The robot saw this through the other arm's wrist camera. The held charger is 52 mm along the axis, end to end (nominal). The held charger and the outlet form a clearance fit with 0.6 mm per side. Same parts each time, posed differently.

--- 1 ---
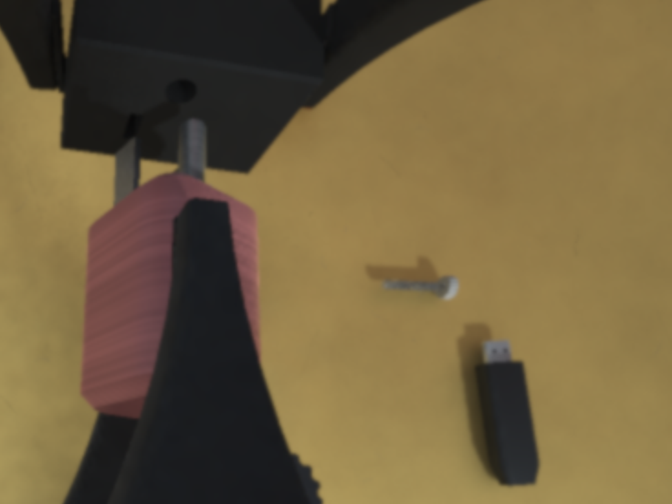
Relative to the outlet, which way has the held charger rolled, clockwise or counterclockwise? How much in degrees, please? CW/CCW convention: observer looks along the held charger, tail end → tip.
clockwise, 24.4°
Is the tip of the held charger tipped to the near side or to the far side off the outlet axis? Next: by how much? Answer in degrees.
far side, 3.1°
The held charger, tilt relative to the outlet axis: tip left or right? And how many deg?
left, 0.4°
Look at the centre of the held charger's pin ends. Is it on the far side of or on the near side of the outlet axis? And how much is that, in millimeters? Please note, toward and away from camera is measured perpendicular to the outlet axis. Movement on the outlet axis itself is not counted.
0 mm
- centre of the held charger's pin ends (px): (170, 144)

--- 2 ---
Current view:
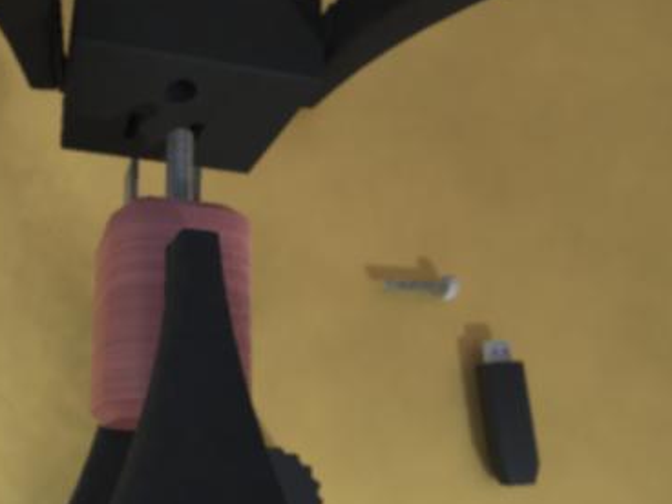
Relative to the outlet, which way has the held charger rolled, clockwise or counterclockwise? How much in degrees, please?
0.0°
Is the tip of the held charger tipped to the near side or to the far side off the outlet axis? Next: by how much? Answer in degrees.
0.0°
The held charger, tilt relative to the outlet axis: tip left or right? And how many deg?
0.0°
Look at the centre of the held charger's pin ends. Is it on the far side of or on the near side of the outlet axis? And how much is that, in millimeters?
0 mm
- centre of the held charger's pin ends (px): (169, 155)

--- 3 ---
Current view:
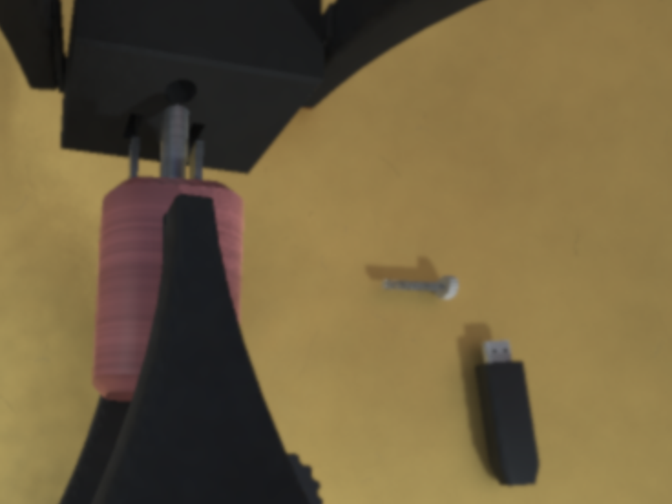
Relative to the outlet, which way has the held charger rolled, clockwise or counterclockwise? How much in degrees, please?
counterclockwise, 7.4°
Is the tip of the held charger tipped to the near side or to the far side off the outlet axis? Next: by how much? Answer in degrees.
near side, 4.0°
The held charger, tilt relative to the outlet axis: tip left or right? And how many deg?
right, 1.1°
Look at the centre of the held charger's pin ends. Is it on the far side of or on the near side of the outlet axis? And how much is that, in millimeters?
0 mm
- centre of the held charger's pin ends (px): (169, 130)

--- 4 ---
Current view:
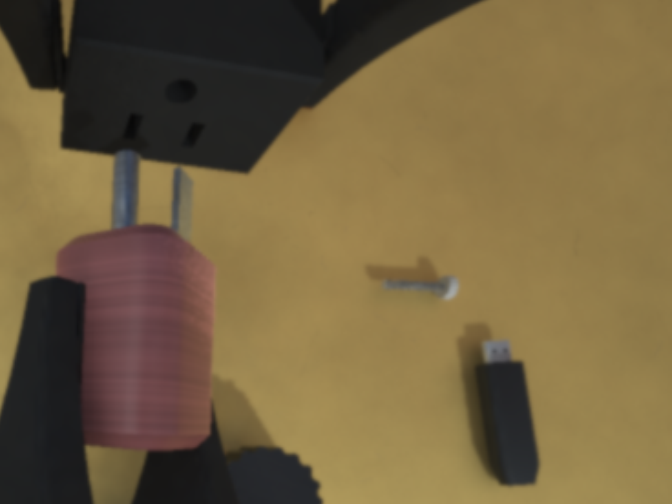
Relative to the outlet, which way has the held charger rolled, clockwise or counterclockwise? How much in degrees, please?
counterclockwise, 40.8°
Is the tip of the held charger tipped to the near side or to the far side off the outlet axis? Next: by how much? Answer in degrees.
near side, 6.5°
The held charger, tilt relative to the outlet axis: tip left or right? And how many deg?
right, 0.9°
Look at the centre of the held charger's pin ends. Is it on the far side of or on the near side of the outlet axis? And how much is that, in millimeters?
near side, 1 mm
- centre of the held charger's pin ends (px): (141, 169)

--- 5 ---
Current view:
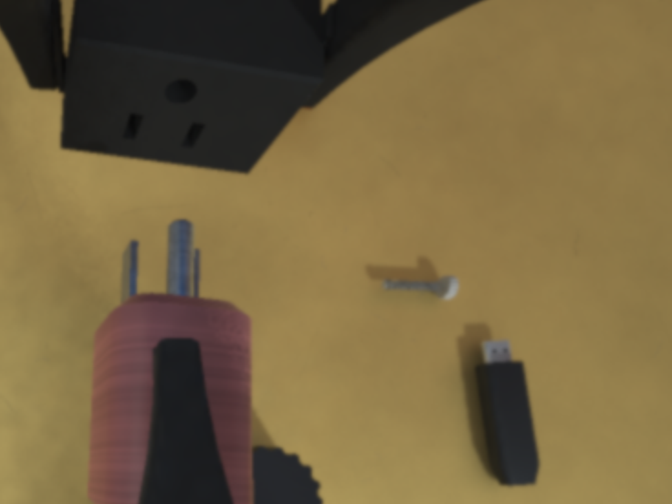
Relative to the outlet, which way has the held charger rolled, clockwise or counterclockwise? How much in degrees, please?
clockwise, 2.8°
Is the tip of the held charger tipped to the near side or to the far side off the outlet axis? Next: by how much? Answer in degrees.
0.0°
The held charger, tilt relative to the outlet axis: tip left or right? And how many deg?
0.0°
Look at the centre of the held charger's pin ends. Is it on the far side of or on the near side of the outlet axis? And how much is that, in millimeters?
far side, 3 mm
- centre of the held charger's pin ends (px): (169, 238)

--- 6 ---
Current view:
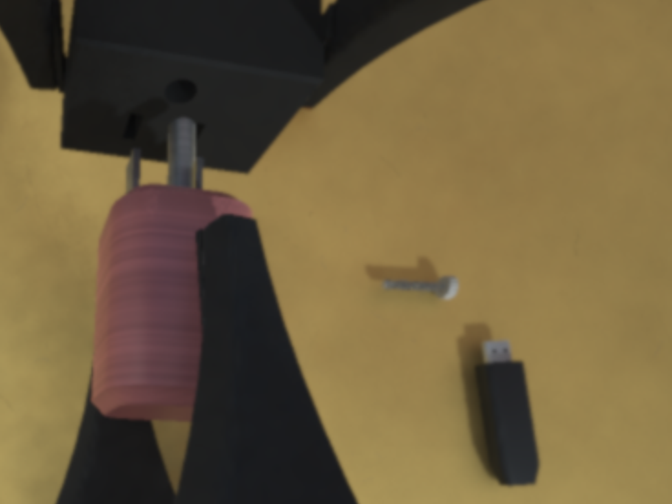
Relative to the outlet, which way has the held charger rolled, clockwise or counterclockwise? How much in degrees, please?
0.0°
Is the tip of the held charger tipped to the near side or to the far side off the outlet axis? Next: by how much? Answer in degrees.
near side, 0.1°
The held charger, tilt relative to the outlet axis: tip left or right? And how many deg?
0.0°
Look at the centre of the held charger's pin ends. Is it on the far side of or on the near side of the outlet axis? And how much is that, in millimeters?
0 mm
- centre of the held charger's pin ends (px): (171, 144)

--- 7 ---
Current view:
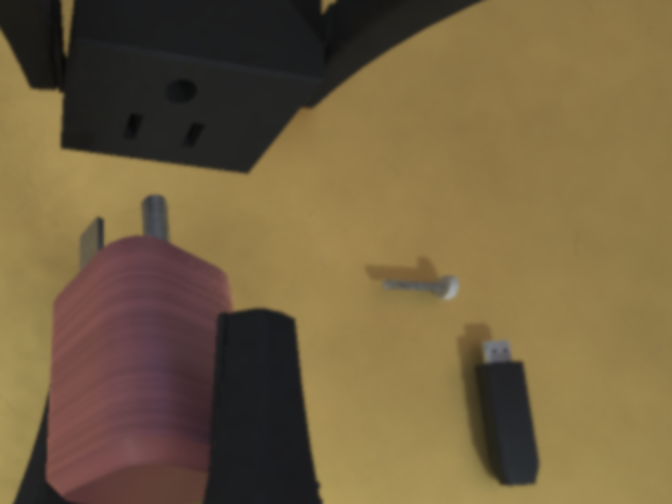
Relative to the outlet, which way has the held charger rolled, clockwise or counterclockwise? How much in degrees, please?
clockwise, 23.7°
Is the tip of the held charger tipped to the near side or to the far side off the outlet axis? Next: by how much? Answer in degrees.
far side, 17.2°
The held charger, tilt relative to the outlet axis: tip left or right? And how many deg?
left, 4.3°
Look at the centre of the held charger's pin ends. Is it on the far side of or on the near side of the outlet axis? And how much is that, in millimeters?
far side, 1 mm
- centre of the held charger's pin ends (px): (134, 223)

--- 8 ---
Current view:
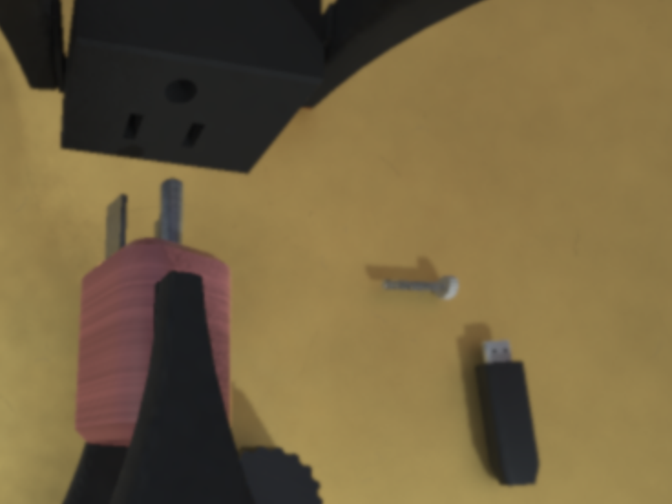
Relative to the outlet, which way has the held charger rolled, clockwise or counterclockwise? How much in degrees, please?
clockwise, 18.7°
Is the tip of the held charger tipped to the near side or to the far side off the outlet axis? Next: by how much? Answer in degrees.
0.0°
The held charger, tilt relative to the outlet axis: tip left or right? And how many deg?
0.0°
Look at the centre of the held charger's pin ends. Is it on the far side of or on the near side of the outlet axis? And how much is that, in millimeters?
far side, 10 mm
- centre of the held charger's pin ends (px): (155, 197)
